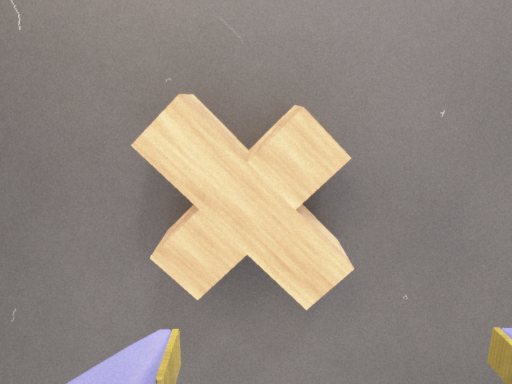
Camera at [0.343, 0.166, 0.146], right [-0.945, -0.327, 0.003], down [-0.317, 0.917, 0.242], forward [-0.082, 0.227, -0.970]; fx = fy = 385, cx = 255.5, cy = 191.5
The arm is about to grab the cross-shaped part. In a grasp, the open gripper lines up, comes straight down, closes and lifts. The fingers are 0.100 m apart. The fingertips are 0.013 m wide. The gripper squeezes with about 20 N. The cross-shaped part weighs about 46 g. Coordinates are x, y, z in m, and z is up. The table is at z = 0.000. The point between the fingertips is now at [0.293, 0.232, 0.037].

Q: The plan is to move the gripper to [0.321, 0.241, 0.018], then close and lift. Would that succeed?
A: No

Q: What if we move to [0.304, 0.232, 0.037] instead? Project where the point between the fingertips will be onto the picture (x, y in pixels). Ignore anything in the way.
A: [301, 335]
